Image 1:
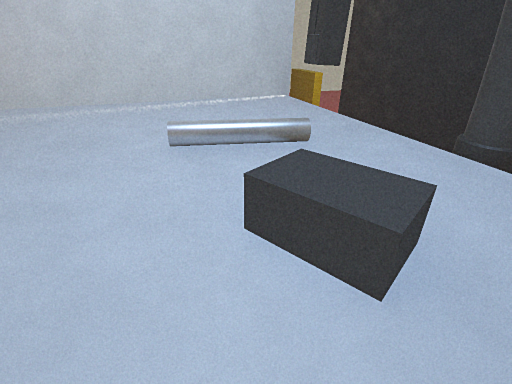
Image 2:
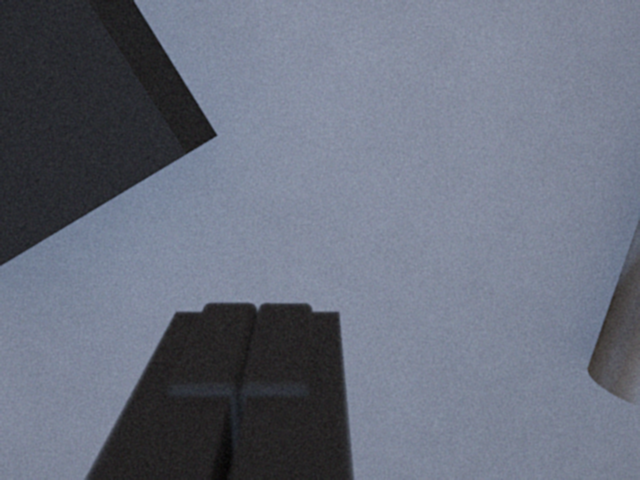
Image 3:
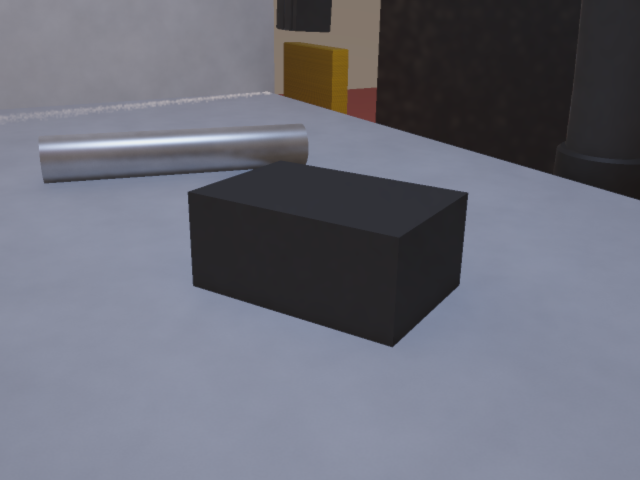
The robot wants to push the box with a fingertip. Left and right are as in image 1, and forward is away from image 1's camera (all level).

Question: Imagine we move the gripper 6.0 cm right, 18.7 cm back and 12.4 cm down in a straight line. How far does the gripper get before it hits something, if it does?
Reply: About 13.5 cm
